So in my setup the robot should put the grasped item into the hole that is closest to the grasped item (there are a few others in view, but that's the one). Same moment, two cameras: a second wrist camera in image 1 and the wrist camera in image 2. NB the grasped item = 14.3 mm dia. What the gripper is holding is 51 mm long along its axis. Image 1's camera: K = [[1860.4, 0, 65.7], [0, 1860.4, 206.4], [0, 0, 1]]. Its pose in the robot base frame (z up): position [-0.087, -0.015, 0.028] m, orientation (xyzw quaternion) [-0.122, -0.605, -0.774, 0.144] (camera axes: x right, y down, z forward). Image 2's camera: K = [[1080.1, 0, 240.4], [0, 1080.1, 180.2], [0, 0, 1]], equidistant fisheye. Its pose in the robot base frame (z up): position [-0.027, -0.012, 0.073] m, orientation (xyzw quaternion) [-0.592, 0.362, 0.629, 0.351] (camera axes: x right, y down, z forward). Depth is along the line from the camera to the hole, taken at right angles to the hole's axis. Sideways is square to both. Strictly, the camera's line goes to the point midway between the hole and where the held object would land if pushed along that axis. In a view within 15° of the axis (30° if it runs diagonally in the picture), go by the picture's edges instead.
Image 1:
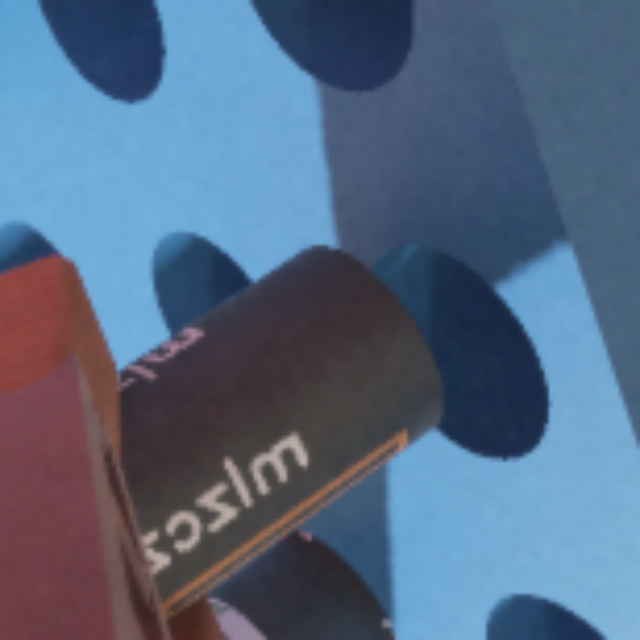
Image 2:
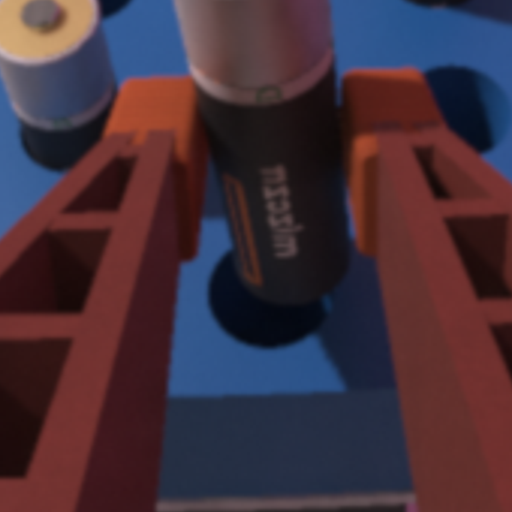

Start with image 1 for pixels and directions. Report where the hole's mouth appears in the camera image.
(453, 353)

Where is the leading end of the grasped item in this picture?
(370, 336)

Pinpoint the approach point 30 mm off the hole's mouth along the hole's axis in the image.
(100, 595)

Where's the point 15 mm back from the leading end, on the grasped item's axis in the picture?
(191, 459)

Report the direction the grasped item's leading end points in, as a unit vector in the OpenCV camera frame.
[0.80, -0.49, 0.33]

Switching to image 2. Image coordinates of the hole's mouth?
(270, 290)

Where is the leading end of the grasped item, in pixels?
(293, 257)

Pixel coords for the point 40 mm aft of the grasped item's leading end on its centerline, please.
(256, 20)

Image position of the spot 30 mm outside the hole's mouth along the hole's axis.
(261, 159)

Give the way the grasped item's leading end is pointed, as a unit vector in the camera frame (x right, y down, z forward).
[0.13, 0.62, 0.78]

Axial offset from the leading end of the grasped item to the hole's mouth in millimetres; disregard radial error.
3.9 mm

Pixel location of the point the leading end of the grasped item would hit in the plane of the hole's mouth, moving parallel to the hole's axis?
(294, 271)

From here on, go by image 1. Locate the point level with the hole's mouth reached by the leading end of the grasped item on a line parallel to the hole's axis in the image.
(412, 309)

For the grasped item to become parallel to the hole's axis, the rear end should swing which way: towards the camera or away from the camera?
towards

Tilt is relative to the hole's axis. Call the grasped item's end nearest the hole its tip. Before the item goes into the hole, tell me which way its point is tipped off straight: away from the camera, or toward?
Toward

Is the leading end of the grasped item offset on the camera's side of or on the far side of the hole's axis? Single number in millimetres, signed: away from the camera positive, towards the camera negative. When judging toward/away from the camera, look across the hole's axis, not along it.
1.0

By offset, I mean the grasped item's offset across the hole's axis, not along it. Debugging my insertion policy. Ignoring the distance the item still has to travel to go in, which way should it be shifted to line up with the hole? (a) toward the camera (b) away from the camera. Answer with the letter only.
a

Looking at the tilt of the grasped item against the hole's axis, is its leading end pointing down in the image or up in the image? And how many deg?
up, 1 degree

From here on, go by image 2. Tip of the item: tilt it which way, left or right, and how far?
4° to the left

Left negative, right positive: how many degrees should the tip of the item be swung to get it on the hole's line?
-4°

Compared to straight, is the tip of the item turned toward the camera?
Yes

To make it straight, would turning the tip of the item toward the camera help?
No

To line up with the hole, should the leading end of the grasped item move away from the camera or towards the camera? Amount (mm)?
towards, 2.6 mm
